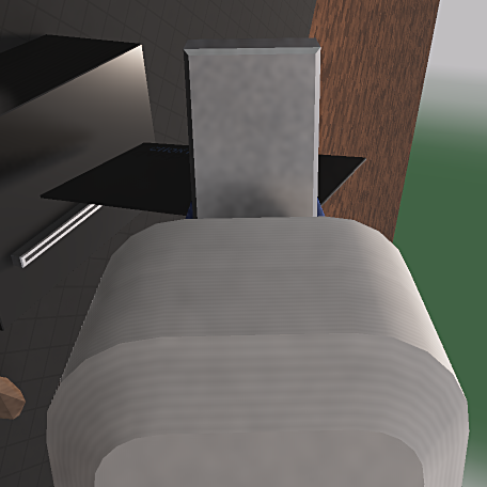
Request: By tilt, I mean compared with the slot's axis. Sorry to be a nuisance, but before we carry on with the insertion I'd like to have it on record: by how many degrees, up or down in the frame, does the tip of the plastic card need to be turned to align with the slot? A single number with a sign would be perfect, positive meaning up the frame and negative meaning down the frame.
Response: +4°

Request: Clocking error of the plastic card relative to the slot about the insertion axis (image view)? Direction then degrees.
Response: CW 7 deg

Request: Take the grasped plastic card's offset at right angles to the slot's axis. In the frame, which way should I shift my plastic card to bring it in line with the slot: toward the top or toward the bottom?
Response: bottom

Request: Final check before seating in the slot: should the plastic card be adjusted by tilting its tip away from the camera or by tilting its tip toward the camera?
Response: It should be adjusted by tilting its tip 3° toward the camera.

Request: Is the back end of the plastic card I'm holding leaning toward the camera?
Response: Yes.

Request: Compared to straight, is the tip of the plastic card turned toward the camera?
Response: No

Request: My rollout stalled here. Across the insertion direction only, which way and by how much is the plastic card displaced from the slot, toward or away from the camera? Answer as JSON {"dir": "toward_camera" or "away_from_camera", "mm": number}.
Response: {"dir": "toward_camera", "mm": 6.1}
